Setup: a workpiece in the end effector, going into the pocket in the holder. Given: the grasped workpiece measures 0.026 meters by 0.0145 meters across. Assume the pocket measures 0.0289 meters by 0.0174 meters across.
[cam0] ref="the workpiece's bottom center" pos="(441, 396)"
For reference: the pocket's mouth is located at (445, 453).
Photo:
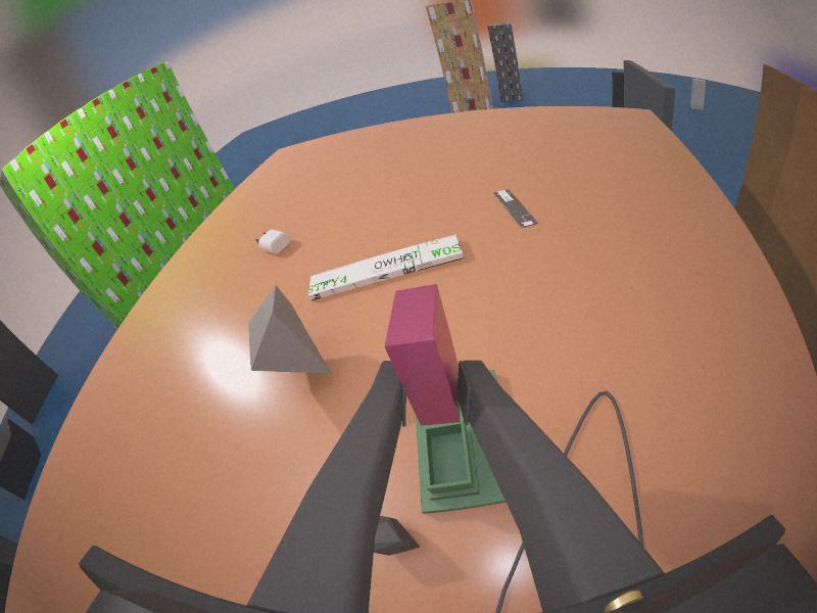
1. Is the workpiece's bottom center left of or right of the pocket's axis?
right

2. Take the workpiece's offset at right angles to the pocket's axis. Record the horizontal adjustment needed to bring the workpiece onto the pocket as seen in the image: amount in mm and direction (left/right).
8.6 mm left

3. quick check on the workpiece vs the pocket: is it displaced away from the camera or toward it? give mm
away from the camera, 8.6 mm

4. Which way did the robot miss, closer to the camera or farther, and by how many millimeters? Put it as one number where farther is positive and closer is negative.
+8.6 mm

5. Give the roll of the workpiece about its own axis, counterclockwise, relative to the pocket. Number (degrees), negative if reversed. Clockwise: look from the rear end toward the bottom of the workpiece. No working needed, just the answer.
-5

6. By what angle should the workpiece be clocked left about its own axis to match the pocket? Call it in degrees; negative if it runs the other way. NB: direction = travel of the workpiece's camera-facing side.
-5

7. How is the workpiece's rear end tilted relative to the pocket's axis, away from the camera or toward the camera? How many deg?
away, 10°

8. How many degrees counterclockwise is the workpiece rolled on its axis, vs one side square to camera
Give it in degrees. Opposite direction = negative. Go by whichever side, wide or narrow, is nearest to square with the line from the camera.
-16
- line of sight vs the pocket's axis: 20°
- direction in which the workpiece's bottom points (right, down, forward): [0.27, 0.77, 0.59]
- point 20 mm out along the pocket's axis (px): (438, 440)
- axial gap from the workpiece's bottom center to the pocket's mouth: 38.8 mm
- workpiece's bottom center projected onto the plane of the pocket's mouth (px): (455, 431)
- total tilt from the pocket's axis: 10°
